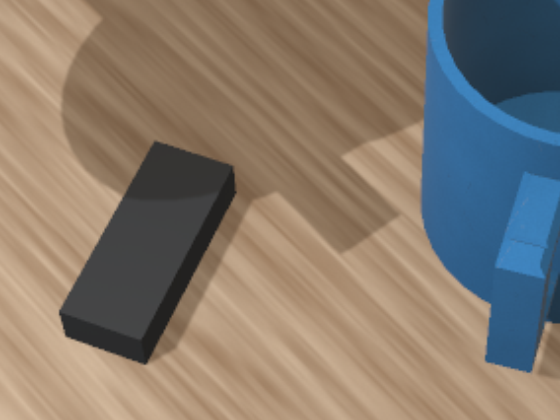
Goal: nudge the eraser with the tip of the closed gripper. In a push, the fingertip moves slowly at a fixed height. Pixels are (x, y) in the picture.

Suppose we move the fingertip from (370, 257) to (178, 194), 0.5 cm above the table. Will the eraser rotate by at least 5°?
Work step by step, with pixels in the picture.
In the picture, it goes mostly left.
The center of mass is at (150, 250).
The push's line passes above the center of mass.
Pushing left, above the center of mass, turns it counterclockwise.
Answer: Yes
